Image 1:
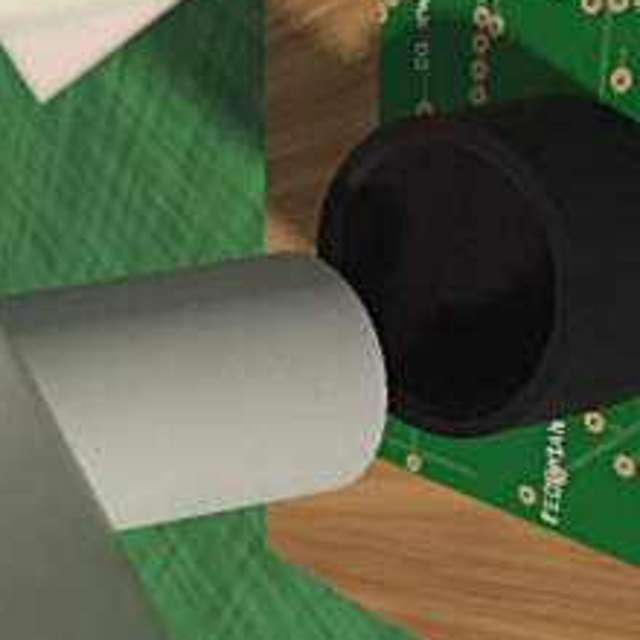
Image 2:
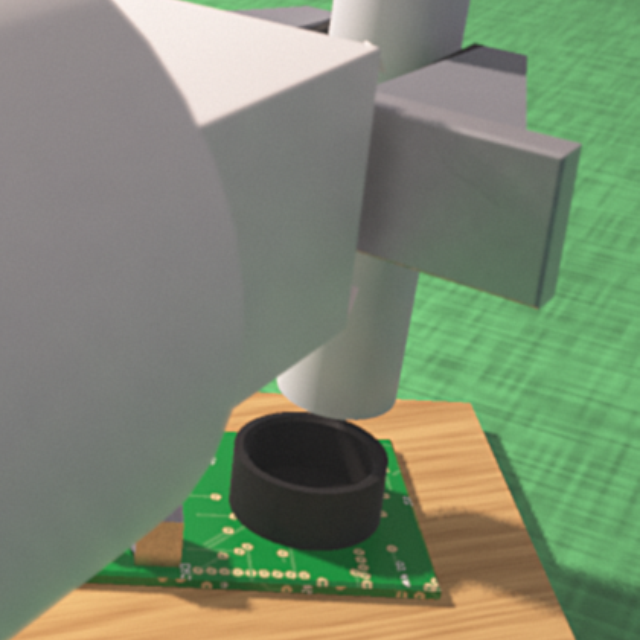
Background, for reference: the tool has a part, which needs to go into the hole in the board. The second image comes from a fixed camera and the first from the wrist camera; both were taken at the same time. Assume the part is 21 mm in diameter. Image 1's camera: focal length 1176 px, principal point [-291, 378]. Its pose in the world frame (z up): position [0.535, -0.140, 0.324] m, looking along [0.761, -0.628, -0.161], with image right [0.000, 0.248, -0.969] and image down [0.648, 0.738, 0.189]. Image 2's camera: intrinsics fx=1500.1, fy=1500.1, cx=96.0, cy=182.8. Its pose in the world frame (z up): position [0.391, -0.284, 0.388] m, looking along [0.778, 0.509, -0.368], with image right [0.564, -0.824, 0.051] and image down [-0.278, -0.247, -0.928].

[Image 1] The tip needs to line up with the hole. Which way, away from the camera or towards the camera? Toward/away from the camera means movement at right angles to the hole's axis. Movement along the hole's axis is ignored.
Towards

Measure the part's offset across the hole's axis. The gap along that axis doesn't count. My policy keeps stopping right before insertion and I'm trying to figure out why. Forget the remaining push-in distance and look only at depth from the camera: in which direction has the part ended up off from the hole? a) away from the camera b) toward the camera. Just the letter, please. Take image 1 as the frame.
a

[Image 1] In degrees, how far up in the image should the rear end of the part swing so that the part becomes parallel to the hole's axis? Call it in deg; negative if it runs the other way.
-1.8

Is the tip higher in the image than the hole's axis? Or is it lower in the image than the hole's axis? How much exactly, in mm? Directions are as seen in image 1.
Lower, 5.4 mm

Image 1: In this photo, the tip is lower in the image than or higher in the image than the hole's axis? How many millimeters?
Lower, 5.4 mm
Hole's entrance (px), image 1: [428, 279]
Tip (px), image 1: [299, 371]
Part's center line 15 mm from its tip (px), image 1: [138, 399]
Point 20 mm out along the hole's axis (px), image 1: [209, 323]
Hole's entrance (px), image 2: [310, 450]
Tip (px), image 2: [336, 388]
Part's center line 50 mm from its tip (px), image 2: [380, 125]
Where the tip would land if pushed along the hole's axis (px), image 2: [331, 429]
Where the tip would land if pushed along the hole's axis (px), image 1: [384, 353]
